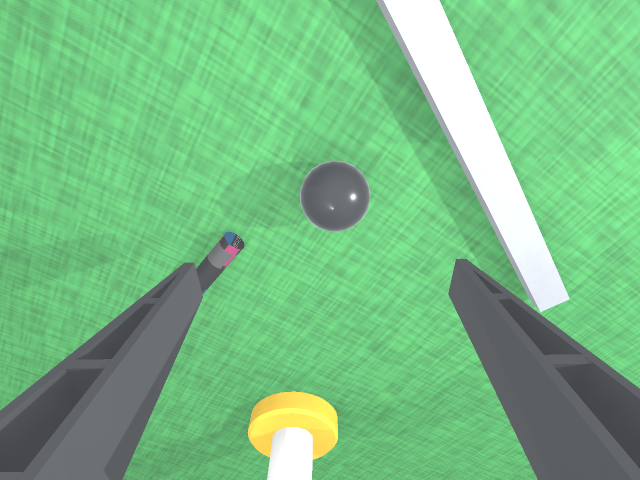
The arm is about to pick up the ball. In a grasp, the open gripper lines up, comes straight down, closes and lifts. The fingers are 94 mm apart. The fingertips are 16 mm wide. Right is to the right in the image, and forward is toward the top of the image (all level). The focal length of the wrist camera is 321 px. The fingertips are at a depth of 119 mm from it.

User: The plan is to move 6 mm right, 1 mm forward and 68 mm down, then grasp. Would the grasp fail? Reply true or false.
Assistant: true

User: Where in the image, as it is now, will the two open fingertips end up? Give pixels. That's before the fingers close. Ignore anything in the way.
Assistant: (249, 207) and (419, 204)

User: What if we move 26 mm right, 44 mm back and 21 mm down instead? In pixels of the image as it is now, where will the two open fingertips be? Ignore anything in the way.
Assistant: (282, 327) and (472, 325)

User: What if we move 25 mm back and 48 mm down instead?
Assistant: (236, 264) and (411, 262)

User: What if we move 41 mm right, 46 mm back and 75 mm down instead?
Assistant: (314, 269) and (460, 267)

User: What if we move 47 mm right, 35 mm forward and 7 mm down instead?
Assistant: (325, 184) and (605, 179)

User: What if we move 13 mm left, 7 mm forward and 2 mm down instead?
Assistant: (161, 262) and (418, 259)

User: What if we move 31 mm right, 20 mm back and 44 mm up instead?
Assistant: (269, 430) and (604, 427)

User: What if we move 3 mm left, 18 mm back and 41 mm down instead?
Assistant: (227, 260) and (411, 257)

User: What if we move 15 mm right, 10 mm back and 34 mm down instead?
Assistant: (256, 254) and (453, 251)
